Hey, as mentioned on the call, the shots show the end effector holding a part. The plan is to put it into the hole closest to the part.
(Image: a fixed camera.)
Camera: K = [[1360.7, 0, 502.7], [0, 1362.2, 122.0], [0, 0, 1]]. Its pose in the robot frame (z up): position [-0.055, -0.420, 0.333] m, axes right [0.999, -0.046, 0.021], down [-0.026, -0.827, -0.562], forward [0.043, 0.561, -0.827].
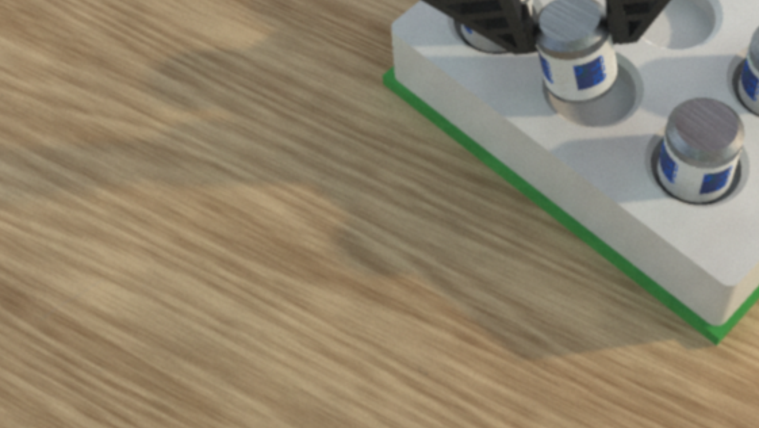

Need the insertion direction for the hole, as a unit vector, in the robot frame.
[0.00, 0.00, -1.00]
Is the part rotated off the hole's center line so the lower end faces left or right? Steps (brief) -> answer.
Lower end at (582, 80)
20 mm back along its center line: (572, 32)
If it were straight, that would be at (587, 36)
The difference has a component of 15.5 px left
At about 3.79 px/mm, that's 15.5 / 3.79 = 4.1 mm
Its rear end leans asin(4.1 / 20) = 12° that way, so its lower end points right
Answer: right
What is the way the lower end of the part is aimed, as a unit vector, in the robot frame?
[0.19, -0.09, -0.98]
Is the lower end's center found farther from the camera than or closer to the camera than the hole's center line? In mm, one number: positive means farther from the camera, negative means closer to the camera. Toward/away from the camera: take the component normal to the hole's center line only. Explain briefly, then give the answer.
Lower end at (582, 80), hole at (593, 86)
Gap along the axis ≈ 1.9 mm
Pushed straight in, it lands at (581, 84)
Its miss has a component of 0.6 px farther from the camera
Scale that way ≈ 2.92 px/mm
Offset = 0.6 / 2.92 = 0.2 mm
Answer: 0.2
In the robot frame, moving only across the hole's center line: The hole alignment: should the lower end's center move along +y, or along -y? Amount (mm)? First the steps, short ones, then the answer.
Move right ≈ 3.1 mm, along [0.98, -0.18, 0.00]
Move farther from the camera ≈ -0.2 mm, along [0.18, 0.98, 0.00]
y: 3.1 × -0.18 + -0.2 × 0.98 = -0.8 mm
Answer: 0.8 mm -y
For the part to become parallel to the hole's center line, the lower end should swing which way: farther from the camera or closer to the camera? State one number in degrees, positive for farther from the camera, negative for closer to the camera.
3
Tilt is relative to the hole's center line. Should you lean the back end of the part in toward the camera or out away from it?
toward
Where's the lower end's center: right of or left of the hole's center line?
left
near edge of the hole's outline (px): (588, 122)
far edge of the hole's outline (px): (597, 51)
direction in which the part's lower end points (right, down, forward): [0.18, 0.62, 0.77]
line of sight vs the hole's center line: 36°
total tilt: 12°
